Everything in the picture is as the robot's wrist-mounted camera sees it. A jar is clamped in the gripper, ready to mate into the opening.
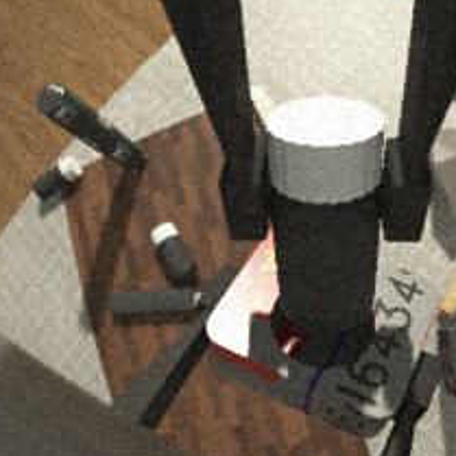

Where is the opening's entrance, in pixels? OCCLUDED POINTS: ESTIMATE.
[323, 319]

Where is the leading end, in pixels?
[327, 302]

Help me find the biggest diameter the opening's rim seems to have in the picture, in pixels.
106

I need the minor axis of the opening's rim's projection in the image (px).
91

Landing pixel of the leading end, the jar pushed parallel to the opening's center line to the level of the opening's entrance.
[325, 307]

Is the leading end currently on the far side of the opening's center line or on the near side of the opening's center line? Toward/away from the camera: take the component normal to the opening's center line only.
far side

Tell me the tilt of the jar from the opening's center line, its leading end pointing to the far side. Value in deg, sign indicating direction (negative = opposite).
-10

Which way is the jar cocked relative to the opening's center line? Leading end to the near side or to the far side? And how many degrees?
10° to the near side

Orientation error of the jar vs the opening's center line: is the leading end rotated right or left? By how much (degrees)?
9° right
